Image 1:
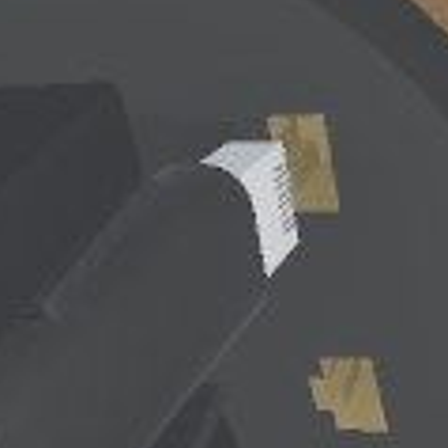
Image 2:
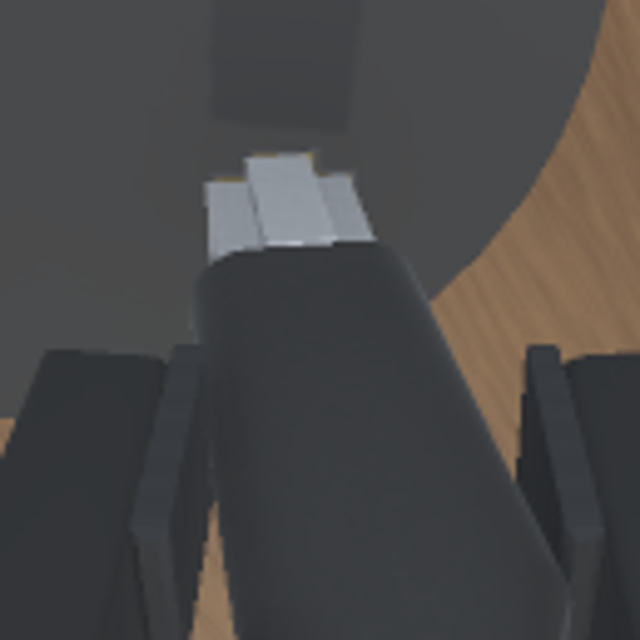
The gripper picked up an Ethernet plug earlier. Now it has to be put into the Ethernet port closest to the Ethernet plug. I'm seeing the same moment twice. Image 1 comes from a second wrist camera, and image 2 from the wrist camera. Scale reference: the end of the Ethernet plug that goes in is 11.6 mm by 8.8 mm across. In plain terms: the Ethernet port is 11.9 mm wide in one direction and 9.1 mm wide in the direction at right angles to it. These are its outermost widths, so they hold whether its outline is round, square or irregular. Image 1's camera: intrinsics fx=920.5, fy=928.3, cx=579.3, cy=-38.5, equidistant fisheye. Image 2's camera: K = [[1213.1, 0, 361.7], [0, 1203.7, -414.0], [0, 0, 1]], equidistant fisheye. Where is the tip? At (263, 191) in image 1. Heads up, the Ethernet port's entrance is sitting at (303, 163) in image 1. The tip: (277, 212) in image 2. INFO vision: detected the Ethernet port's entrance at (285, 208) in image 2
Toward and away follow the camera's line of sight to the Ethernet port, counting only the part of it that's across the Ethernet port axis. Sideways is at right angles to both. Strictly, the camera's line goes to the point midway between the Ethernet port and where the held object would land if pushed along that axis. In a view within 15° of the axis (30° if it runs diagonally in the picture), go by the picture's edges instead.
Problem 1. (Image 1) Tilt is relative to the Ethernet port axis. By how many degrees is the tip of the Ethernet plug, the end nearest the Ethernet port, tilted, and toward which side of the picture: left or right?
4° to the right
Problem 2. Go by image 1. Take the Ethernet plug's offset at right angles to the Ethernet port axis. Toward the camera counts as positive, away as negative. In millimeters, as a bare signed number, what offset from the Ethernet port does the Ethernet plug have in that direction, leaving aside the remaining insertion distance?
-2.6
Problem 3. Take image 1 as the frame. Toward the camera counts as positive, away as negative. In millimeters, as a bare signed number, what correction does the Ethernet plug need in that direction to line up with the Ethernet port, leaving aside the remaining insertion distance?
2.6
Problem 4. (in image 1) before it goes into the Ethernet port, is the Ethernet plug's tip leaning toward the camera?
no
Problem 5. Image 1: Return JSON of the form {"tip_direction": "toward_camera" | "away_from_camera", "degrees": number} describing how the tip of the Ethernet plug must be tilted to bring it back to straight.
{"tip_direction": "toward_camera", "degrees": 4}
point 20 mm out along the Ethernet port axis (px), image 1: (244, 243)
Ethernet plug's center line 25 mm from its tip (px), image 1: (164, 282)
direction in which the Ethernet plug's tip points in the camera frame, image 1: [0.04, -0.09, 1.00]
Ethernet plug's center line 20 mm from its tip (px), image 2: (314, 342)
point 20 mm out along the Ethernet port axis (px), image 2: (293, 333)
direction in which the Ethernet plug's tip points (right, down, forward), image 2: [-0.19, 0.02, 0.98]
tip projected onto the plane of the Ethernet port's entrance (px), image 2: (276, 179)
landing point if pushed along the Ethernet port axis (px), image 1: (280, 170)
